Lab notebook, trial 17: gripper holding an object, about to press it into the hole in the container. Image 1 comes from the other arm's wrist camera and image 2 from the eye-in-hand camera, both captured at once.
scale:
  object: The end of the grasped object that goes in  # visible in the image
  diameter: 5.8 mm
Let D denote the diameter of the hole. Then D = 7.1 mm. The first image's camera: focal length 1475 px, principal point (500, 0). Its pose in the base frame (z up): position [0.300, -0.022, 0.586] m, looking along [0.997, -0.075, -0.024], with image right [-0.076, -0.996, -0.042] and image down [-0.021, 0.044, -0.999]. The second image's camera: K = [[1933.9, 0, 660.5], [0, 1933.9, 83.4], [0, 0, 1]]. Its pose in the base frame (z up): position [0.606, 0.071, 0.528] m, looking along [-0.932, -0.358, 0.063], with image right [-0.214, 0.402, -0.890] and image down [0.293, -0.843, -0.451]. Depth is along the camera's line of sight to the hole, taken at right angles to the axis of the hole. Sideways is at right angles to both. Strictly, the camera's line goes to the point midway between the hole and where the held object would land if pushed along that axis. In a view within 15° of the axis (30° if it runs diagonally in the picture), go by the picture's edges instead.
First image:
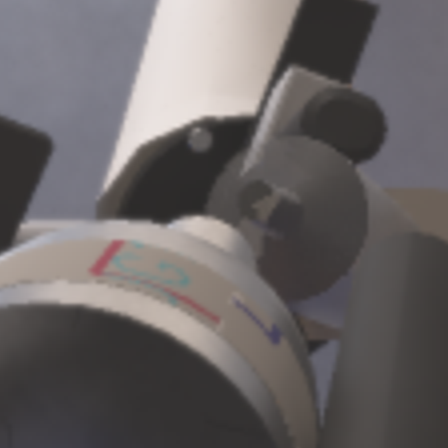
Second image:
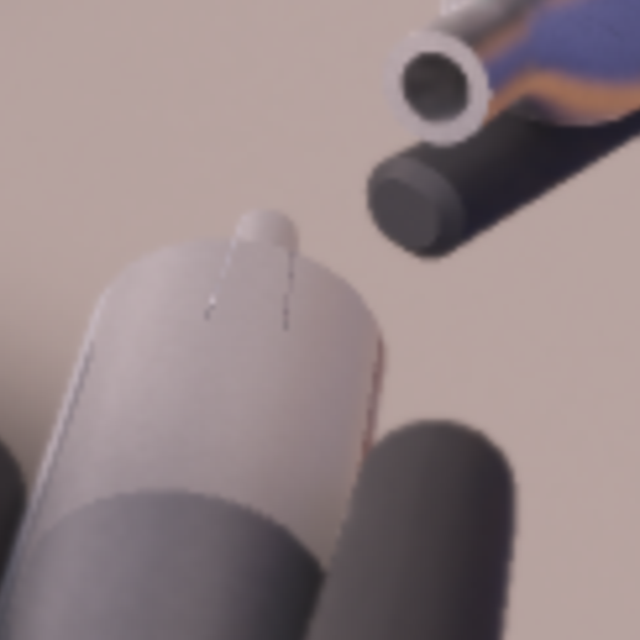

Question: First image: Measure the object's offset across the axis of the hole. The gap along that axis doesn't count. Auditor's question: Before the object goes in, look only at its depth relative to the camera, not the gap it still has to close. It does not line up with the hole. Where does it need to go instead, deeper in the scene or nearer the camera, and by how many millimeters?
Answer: Nearer the camera, 1.1 mm
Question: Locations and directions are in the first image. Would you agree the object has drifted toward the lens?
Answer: No
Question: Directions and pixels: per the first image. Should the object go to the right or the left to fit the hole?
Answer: It should go to the left.
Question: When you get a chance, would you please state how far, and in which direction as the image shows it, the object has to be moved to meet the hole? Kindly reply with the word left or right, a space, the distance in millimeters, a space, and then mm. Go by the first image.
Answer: left 1.7 mm
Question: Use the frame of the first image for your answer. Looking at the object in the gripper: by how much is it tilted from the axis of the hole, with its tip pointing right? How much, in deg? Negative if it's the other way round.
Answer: -19
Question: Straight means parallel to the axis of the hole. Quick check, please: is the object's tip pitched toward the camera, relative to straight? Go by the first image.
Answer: Yes
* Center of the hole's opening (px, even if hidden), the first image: (198, 273)
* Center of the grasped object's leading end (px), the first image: (256, 200)
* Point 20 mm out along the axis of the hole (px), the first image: (230, 216)
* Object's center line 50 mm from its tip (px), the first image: (348, 255)
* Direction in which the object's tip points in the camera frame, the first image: [-0.12, -0.29, -0.95]
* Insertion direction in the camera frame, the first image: [0.03, 0.12, -0.99]
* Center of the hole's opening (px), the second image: (435, 88)
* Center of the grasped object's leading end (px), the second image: (267, 232)
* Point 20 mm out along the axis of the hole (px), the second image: (334, 155)
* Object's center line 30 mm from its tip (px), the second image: (198, 519)
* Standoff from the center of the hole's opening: 33.7 mm
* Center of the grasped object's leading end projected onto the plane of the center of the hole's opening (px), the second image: (448, 105)
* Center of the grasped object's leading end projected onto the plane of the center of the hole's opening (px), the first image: (209, 292)
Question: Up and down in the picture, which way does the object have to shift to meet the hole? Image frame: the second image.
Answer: Up
